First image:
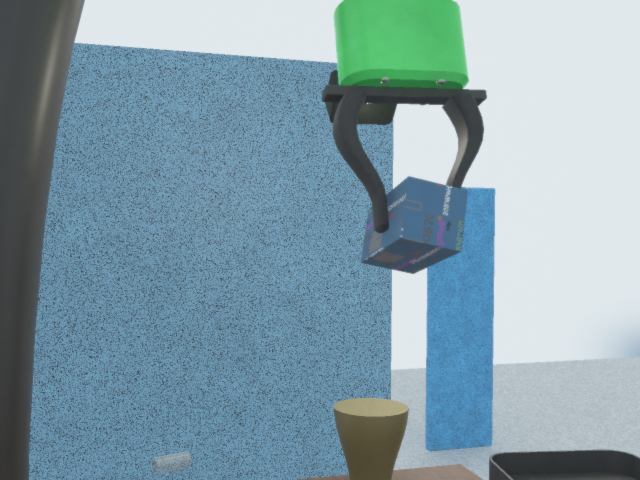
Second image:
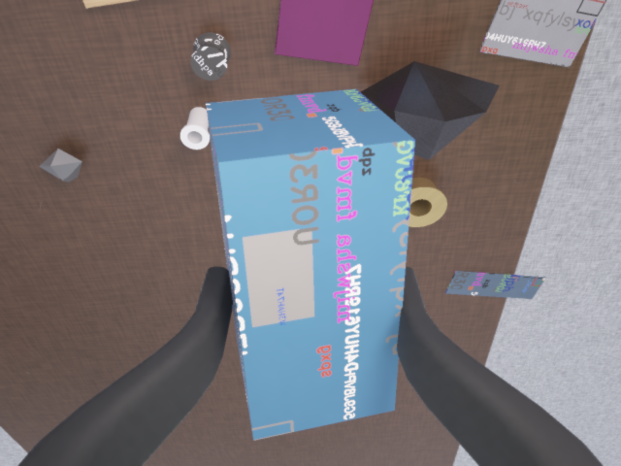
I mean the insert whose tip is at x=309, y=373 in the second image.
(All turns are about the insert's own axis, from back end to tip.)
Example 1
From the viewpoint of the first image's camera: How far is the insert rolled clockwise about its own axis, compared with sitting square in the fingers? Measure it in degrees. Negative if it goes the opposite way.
13.2
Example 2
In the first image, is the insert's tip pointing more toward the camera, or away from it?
toward
